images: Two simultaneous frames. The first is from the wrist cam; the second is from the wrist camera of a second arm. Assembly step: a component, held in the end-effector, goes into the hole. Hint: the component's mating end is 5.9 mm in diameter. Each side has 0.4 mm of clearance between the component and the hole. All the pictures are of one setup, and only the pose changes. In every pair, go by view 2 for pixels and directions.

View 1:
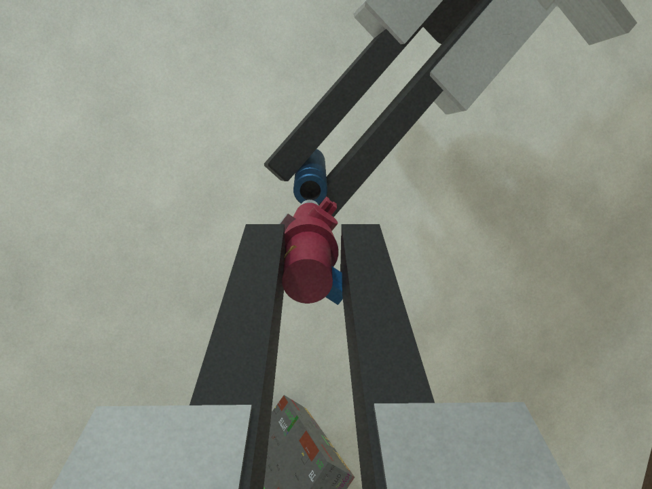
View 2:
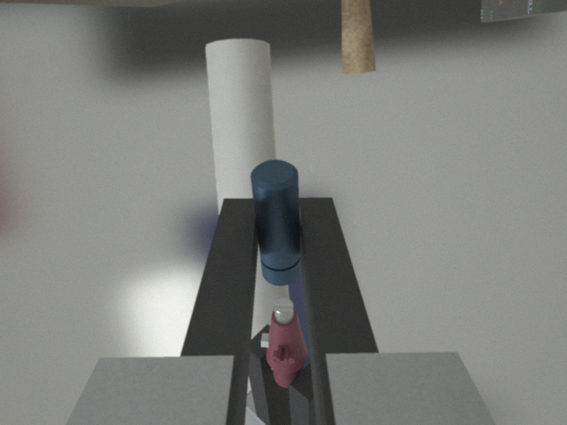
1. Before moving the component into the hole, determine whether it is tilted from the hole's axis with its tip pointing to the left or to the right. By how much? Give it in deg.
0°
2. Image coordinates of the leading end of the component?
x=283, y=305

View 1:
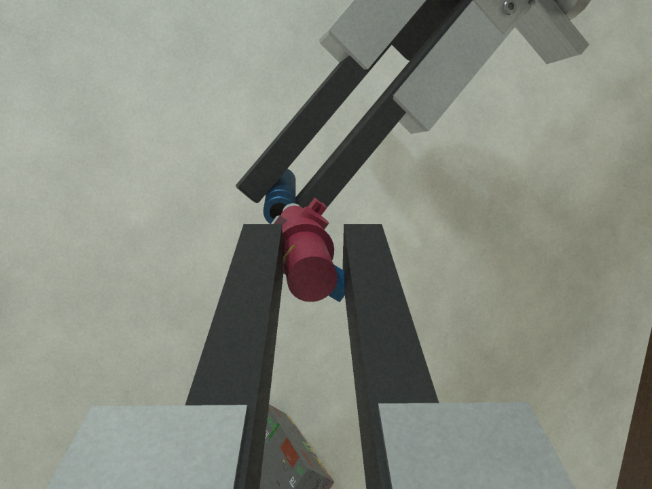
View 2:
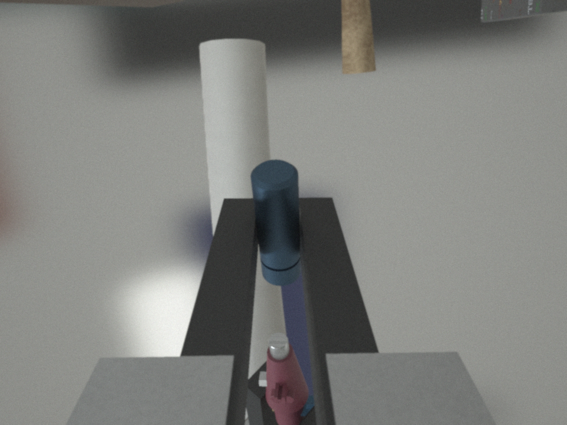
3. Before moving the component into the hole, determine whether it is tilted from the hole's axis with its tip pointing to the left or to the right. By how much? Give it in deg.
left, 3°
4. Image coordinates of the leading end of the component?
x=278, y=340
